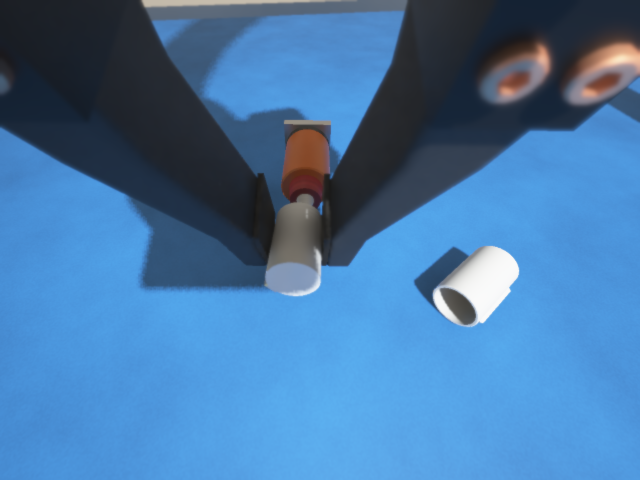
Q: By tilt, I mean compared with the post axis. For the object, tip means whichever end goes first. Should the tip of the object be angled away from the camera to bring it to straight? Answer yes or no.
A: no
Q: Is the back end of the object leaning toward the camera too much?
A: Yes
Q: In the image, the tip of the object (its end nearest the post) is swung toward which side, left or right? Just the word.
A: right
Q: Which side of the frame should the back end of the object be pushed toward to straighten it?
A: Right
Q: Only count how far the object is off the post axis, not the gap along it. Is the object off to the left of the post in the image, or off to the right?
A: It's off to the left.
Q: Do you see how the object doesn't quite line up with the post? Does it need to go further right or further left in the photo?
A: It needs to go further right.
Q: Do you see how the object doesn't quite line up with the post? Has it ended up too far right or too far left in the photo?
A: It's ended up too far left.
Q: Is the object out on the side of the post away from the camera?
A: Yes
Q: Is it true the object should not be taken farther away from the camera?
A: Yes
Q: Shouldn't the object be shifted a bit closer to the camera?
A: Yes
